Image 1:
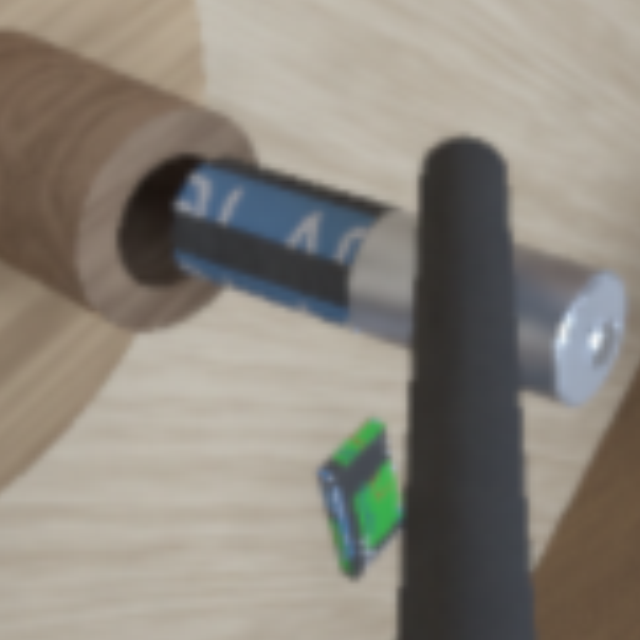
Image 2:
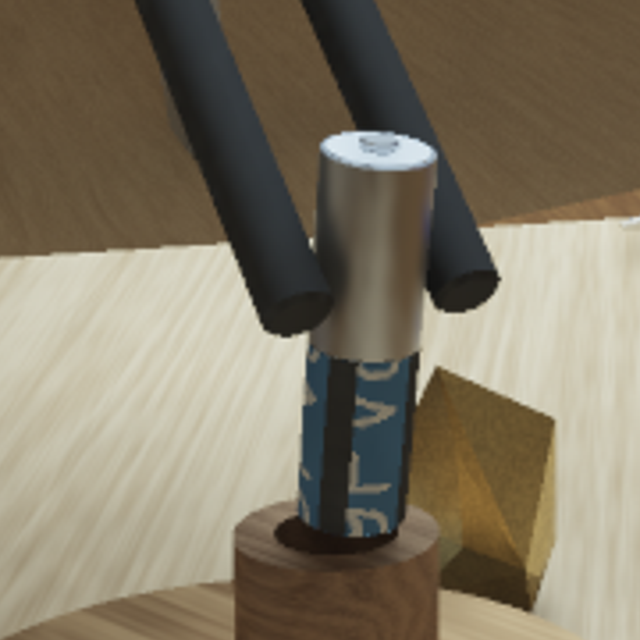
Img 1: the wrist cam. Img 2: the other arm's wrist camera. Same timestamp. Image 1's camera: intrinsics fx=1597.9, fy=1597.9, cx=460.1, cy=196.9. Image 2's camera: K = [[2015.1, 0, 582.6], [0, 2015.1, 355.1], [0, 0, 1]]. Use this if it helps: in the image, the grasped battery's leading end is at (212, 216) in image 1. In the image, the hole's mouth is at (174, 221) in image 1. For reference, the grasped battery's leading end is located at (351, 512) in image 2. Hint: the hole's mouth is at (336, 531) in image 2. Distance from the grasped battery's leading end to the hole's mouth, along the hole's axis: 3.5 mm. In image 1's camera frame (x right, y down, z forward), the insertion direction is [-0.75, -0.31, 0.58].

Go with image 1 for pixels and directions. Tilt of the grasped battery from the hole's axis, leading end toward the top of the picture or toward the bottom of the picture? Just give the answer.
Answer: down

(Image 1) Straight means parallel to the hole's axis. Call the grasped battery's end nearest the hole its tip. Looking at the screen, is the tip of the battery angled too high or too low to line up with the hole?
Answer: Too low

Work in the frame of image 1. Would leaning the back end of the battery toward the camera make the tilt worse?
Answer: No

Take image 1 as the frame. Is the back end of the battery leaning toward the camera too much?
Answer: No
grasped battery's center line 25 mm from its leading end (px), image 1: (389, 273)
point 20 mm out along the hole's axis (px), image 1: (294, 280)
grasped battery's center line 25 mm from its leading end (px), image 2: (364, 337)
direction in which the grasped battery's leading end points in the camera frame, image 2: [-0.11, 0.91, 0.39]
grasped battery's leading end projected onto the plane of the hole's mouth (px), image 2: (351, 537)
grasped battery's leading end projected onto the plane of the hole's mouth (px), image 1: (192, 206)

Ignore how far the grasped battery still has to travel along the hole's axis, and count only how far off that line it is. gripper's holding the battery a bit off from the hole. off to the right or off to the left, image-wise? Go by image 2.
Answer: to the right

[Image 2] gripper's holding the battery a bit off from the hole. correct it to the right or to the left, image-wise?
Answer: to the left
